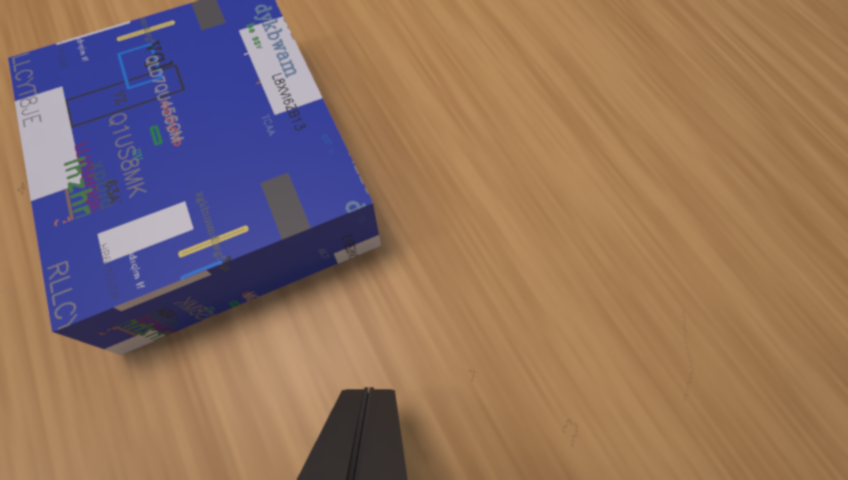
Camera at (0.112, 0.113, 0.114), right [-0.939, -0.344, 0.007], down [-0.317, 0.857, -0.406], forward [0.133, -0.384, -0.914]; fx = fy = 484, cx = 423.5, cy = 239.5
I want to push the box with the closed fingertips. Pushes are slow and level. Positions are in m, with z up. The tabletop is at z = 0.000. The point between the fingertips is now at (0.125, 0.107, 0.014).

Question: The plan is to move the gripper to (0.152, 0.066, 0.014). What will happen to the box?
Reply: It slides, and turns counterclockwise by about 10° (seen from above).

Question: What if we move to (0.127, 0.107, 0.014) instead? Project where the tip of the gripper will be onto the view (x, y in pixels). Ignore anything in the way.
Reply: (363, 397)

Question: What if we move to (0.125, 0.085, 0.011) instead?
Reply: (409, 302)
